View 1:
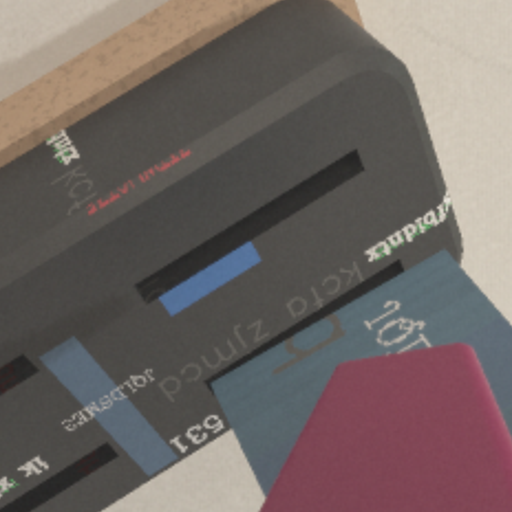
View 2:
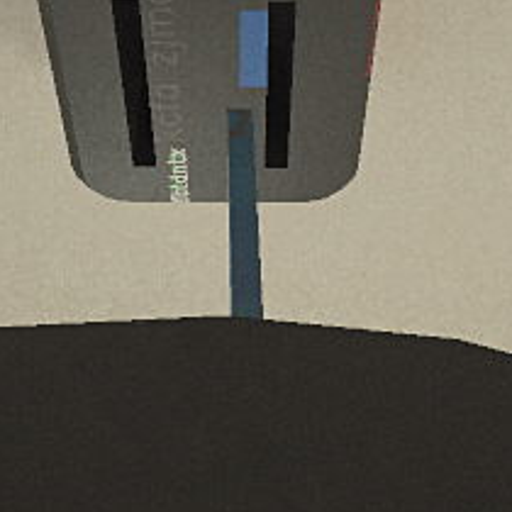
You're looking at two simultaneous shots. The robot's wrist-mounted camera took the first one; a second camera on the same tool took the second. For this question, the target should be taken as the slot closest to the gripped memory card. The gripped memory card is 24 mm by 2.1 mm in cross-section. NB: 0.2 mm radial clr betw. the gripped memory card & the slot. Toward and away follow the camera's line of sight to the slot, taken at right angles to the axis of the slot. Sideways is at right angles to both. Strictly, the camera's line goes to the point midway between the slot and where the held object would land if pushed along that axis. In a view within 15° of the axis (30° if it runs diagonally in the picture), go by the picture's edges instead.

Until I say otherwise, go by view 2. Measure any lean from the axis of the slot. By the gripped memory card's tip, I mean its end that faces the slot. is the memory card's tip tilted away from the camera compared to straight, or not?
yes

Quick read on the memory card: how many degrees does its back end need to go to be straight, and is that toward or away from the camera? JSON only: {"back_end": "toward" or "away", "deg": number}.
{"back_end": "away", "deg": 3}

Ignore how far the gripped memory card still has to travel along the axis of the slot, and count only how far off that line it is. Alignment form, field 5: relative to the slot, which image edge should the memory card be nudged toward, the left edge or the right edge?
Right edge

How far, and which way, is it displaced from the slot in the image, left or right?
4 mm left

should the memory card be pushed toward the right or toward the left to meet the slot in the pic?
toward the right

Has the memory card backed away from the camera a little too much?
Yes

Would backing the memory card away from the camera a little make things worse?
Yes

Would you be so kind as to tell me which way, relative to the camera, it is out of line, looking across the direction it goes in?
Away from the camera

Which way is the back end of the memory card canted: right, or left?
It's canted right.

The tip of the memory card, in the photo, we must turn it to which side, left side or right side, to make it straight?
right

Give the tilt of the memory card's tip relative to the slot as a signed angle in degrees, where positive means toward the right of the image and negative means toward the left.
-3°
